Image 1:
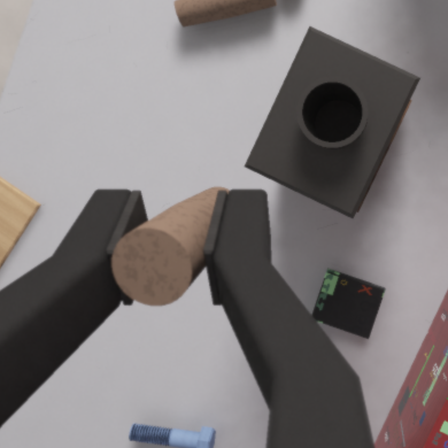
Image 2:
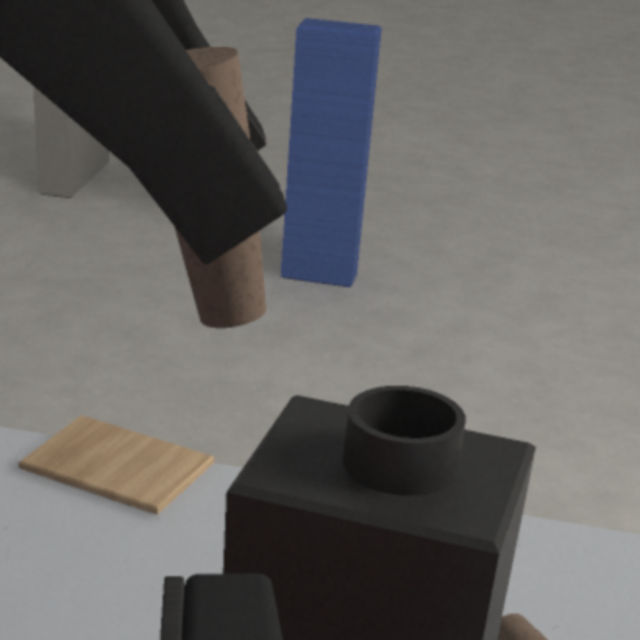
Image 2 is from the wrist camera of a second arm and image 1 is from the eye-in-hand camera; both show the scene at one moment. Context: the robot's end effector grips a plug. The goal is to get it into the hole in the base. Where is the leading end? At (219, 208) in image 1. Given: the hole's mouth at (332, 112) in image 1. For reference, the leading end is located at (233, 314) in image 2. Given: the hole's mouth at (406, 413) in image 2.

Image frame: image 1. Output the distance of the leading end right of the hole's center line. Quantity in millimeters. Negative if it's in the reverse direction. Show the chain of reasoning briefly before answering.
Leading end at (219, 208), hole at (332, 112)
Gap along the axis ≈ 3.6 mm
Pushed straight in, it lands at (222, 207)
Its miss has a component of 110.1 px left
Scale that way ≈ 3.71 px/mm
Offset = 110.1 / 3.71 = 29.7 mm
=> -29.7
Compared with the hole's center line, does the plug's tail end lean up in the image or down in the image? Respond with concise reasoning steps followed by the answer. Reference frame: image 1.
Leading end at (219, 208)
30 mm back along its center line: (177, 245)
If it were straight, that would be at (185, 218)
The difference has a component of 27.4 px down in the image
At about 4.66 px/mm, that's 27.4 / 4.66 = 5.9 mm
Its tail end leans asin(5.9 / 30) = 11° that way, so its leading end points up in the image
=> down
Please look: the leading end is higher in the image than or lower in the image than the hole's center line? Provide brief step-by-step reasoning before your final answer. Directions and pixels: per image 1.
Leading end at (219, 208), hole at (332, 112)
Gap along the axis ≈ 3.6 mm
Pushed straight in, it lands at (222, 207)
Its miss has a component of 95.2 px down in the image
Scale that way ≈ 3.73 px/mm
Offset = 95.2 / 3.73 = 25.5 mm
=> lower
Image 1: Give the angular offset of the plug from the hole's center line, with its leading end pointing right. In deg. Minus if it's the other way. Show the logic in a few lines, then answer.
Leading end at (219, 208)
30 mm back along its center line: (177, 245)
If it were straight, that would be at (185, 218)
The difference has a component of 9.6 px left
At about 4.61 px/mm, that's 9.6 / 4.61 = 2.1 mm
Its tail end leans asin(2.1 / 30) = 4° that way, so its leading end points right
=> 4
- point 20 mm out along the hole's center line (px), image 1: (328, 104)
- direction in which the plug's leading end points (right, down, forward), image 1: [0.12, -0.22, 0.97]
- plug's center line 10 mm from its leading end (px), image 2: (223, 260)
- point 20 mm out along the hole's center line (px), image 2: (422, 298)
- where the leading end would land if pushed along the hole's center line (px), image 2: (232, 333)
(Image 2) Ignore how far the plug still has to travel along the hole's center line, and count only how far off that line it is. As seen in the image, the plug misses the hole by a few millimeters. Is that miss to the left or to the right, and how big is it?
To the left, 30.6 mm
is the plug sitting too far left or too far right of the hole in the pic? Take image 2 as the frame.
too far left
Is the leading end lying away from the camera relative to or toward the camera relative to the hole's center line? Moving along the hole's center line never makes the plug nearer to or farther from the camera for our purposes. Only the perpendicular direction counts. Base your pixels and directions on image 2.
away
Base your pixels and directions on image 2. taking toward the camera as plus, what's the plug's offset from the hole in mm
-24.4 mm
